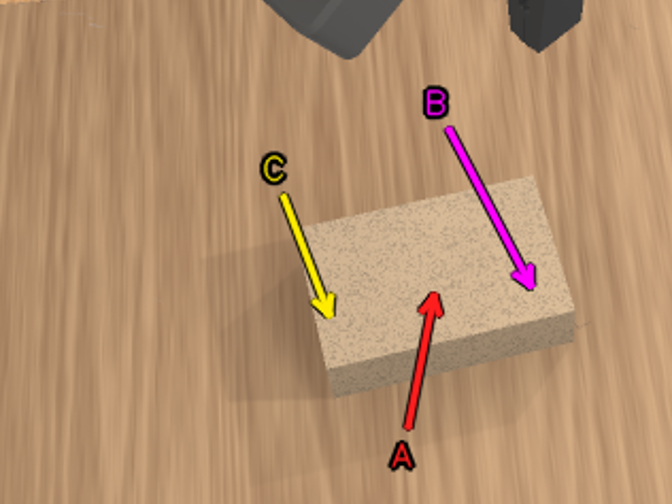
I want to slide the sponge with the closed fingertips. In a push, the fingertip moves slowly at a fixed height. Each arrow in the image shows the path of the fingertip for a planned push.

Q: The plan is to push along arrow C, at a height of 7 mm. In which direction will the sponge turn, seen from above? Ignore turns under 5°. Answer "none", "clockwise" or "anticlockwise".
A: anticlockwise
